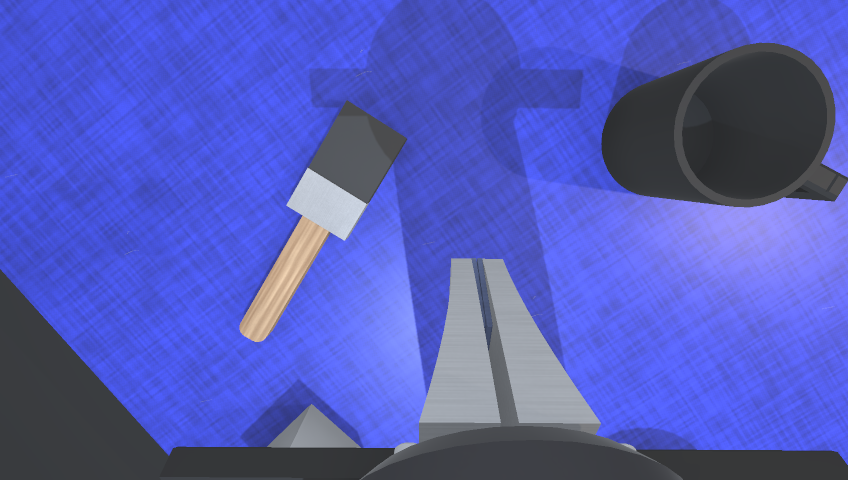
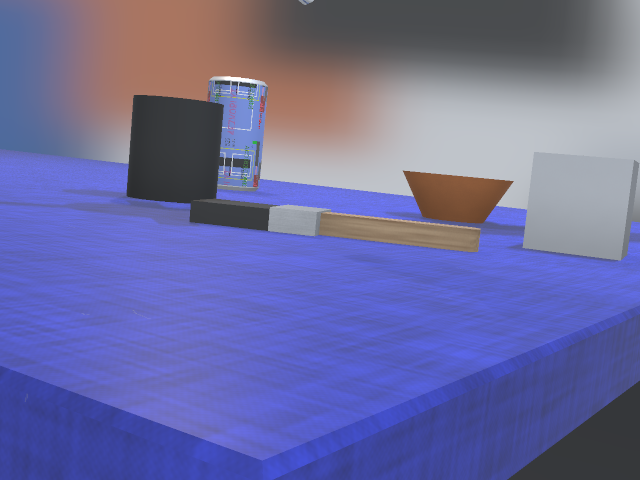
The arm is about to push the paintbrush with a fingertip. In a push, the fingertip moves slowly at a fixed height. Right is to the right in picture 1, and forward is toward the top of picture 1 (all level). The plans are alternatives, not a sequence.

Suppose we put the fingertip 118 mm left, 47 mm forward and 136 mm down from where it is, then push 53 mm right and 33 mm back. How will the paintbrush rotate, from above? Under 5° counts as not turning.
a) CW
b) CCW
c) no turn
a

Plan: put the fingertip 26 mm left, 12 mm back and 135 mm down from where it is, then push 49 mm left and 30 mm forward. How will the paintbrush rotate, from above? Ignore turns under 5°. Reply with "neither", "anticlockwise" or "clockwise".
anticlockwise

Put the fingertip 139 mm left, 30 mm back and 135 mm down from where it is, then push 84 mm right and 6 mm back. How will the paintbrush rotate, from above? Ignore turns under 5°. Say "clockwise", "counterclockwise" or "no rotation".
counterclockwise

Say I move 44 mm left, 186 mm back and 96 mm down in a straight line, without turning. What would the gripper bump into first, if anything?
Nothing

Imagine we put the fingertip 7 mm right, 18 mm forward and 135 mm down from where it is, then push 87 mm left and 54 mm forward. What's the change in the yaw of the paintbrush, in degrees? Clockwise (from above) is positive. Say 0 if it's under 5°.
-37

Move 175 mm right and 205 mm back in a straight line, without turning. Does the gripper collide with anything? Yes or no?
No

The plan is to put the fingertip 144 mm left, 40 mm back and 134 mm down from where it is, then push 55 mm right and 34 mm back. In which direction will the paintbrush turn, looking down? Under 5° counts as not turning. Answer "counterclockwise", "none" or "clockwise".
counterclockwise

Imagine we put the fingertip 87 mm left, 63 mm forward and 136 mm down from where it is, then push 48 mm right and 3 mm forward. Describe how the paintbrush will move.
It slides, and turns clockwise by about 20° (seen from above).

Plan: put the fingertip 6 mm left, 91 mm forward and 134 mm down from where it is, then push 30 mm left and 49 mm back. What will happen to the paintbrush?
It slides along with almost no turn.

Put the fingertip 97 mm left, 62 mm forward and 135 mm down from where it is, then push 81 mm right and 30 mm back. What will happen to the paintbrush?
It slides, and turns clockwise by about 40° (seen from above).

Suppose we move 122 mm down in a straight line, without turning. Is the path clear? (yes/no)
yes

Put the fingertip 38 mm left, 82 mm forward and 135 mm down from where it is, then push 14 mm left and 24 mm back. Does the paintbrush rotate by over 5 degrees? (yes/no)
no
